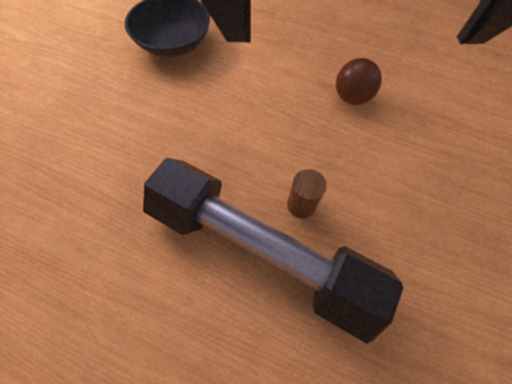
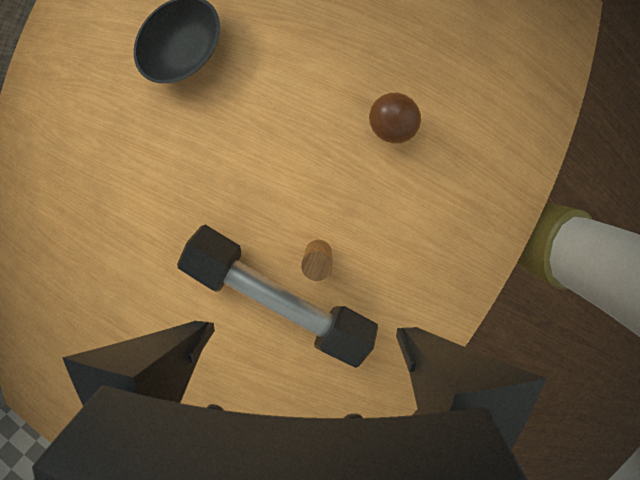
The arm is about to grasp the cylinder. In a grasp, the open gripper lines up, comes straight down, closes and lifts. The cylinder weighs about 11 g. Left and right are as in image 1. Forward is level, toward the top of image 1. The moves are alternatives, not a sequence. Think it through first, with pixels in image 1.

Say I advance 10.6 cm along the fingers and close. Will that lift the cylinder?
Open fingertips: (250, 171) and (365, 170)
Their height above the table: 4.6 cm
Way in: clear.
Between the pads: nothing. They close 0.7 cm short of it.
Answer: No

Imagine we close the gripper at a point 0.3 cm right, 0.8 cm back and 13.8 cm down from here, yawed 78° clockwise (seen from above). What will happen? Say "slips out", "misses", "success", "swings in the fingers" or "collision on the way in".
Open fingertips: (291, 156) and (322, 249)
Their height above the table: 1.4 cm
Way in: a finger hits the dumbbell at (345, 253).
Answer: collision on the way in
